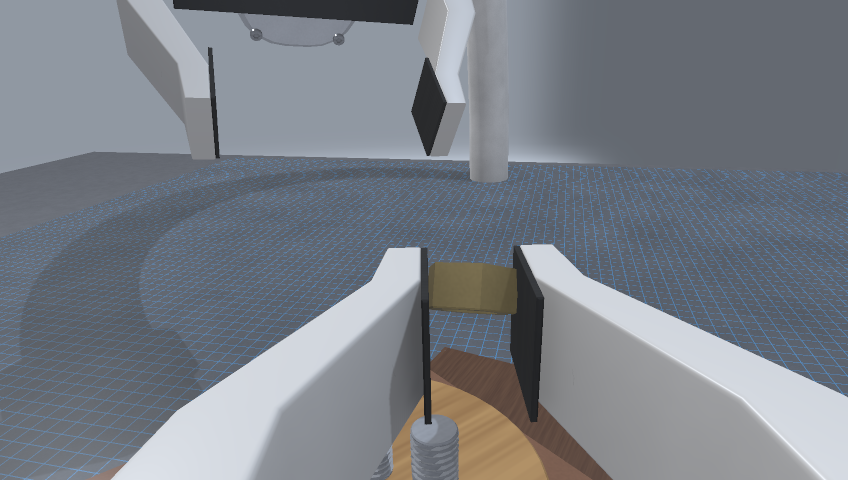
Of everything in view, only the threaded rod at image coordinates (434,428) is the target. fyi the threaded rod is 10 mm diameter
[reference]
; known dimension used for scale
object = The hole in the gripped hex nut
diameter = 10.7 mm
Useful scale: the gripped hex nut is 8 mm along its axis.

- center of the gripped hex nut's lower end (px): (469, 311)
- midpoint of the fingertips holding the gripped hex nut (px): (470, 300)
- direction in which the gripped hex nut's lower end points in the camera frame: [-0.07, 0.98, -0.16]
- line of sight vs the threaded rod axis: 52°
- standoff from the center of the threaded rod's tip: 23.4 mm
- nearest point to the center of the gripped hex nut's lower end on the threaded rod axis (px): (432, 324)
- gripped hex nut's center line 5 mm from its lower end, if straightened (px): (469, 288)
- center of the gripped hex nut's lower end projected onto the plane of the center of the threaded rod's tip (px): (469, 412)
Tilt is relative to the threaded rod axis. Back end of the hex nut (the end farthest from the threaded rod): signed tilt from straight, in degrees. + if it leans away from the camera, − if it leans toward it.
29°
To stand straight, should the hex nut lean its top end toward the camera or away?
toward
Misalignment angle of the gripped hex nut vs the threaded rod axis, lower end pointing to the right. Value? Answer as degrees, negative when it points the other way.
-4
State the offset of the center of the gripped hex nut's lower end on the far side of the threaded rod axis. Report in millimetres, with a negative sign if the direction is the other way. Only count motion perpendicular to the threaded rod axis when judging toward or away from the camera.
5.1
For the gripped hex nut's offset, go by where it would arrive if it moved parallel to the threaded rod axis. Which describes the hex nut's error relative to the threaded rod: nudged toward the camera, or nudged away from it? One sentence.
It's nudged away from the camera.
